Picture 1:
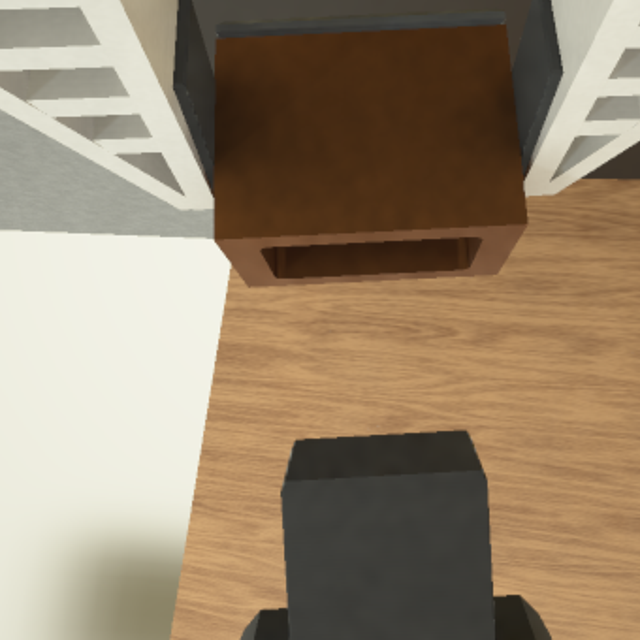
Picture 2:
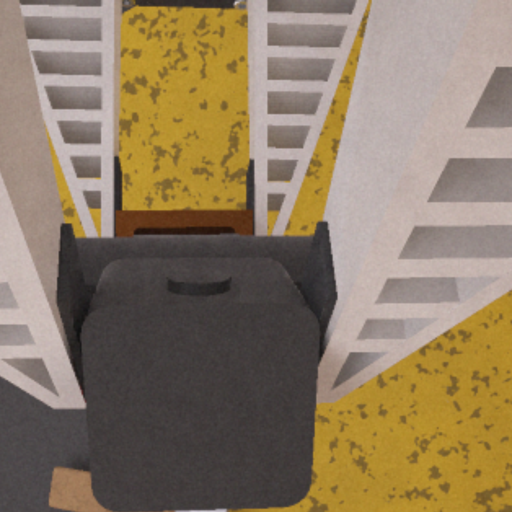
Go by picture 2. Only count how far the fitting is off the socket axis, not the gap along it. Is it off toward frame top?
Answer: No
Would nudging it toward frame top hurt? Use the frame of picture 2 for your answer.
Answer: No
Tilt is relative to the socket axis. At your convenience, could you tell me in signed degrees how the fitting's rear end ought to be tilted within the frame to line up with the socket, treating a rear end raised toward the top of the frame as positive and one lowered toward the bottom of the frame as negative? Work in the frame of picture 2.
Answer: +20°
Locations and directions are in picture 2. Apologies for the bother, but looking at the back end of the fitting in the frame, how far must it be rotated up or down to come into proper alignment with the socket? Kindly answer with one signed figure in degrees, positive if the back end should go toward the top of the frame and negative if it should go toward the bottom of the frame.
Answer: +20°
